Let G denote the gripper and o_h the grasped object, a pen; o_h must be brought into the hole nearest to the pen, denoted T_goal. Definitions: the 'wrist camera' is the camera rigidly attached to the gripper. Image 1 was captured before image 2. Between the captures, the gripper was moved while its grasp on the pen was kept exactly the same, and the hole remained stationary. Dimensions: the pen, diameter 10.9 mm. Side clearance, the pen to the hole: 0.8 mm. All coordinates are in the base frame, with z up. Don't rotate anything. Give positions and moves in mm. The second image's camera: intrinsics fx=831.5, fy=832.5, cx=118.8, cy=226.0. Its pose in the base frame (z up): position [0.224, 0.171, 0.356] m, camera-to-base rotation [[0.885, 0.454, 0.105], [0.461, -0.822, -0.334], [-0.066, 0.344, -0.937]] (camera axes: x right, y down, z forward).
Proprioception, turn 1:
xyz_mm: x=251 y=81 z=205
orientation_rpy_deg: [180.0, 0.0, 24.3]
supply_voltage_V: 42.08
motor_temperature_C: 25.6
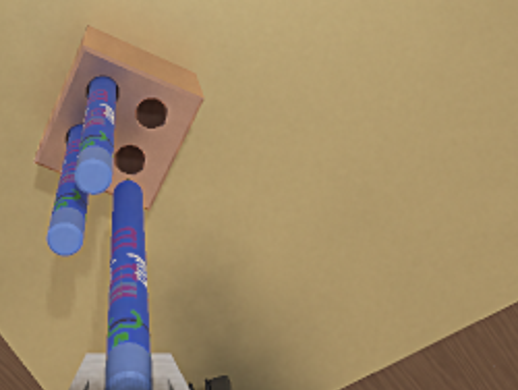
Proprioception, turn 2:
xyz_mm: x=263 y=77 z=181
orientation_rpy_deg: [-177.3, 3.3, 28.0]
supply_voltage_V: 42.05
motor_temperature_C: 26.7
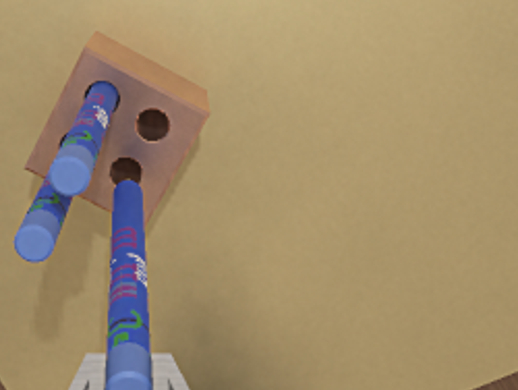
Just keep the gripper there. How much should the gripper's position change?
x=0 y=0 z=0
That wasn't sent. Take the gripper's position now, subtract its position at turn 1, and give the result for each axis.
x=12 y=-4 z=-24
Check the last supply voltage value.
42.05 V
